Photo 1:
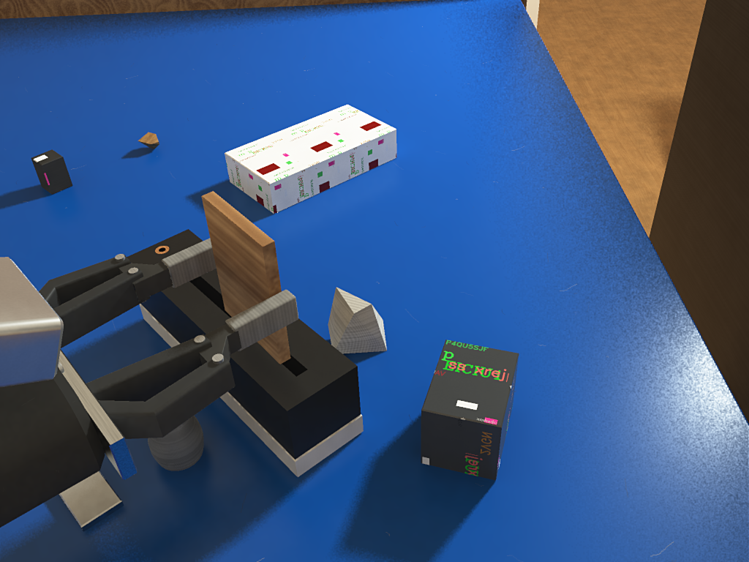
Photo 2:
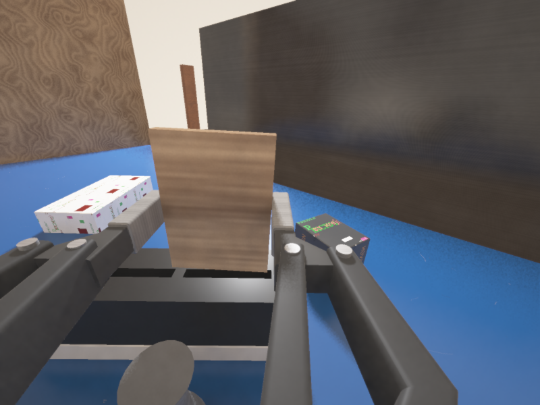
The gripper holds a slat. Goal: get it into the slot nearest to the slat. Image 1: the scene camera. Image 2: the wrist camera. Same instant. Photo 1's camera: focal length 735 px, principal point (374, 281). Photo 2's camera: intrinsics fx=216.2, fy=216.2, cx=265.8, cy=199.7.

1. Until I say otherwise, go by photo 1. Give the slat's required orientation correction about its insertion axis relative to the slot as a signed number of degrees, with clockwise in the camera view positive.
-2°
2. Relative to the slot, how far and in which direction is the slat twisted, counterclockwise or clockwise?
It's twisted 2° clockwise.
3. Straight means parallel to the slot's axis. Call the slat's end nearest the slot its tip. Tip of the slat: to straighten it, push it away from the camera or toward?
Toward
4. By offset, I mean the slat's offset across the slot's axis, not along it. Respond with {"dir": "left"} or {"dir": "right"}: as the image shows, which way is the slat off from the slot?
{"dir": "left"}
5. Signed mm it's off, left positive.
6.5 mm
